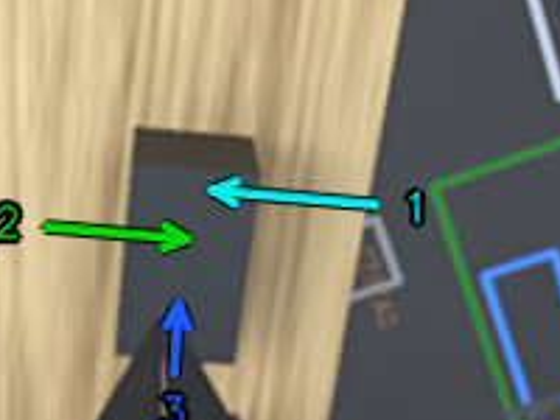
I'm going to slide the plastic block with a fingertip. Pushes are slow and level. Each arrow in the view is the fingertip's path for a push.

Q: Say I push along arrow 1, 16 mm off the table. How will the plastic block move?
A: It slides, and turns counterclockwise by about 20° (seen from above).
